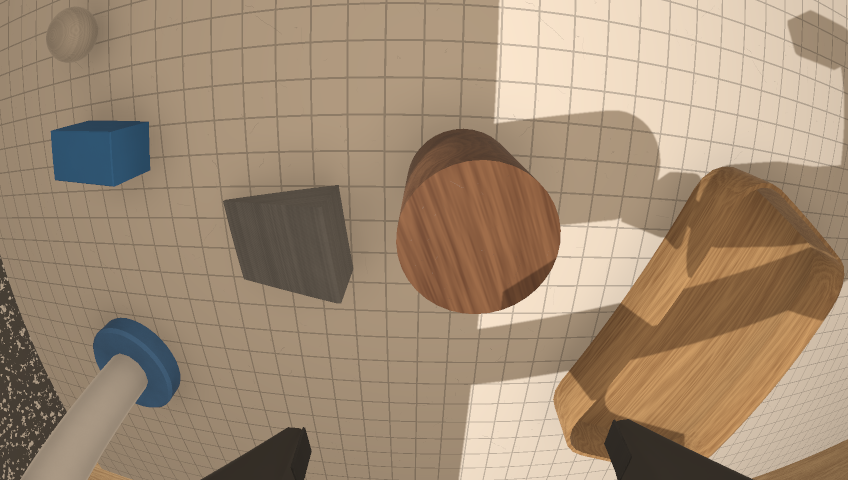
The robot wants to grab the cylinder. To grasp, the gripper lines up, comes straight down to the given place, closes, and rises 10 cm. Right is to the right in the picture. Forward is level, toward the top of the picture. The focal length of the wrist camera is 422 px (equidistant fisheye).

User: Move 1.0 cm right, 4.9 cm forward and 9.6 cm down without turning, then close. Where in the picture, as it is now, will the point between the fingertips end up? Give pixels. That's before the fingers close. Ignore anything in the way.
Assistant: (474, 192)

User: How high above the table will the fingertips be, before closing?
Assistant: 6.8 cm

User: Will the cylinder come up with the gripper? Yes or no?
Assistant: Yes
